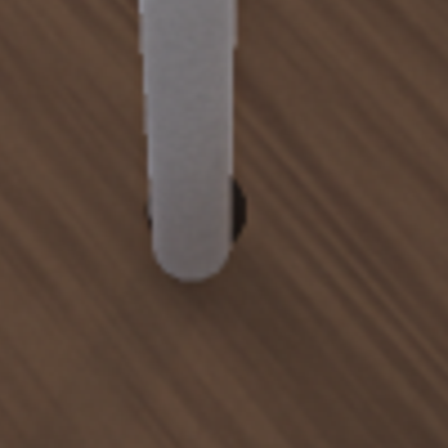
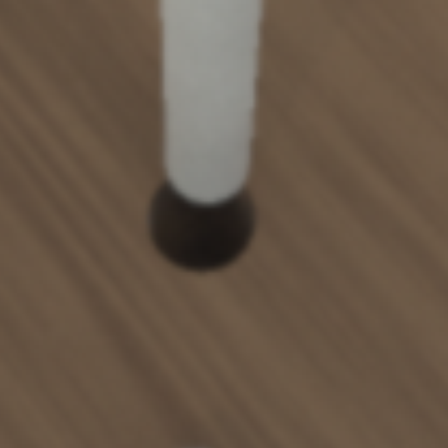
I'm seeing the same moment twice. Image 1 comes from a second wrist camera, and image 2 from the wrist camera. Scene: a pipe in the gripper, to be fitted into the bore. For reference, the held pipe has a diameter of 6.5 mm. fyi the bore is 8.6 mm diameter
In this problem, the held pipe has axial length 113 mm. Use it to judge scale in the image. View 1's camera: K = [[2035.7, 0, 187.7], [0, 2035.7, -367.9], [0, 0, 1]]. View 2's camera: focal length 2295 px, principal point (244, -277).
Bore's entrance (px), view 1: (196, 209)
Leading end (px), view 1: (191, 242)
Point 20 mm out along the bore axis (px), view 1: (198, 100)
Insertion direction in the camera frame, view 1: [0.00, 0.64, 0.77]
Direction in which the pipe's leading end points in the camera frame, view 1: [0.01, 0.64, 0.77]
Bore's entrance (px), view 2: (201, 218)
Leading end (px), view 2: (207, 161)
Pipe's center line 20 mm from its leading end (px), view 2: (209, 72)
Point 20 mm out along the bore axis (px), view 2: (199, 135)
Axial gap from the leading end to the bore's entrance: 2.2 mm
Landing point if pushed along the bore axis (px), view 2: (207, 170)
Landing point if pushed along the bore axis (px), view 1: (191, 253)

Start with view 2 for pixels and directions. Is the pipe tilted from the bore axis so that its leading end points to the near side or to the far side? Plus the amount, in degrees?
0°

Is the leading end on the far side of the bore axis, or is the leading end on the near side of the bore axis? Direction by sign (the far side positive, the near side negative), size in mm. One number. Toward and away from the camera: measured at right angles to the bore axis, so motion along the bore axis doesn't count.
3.9
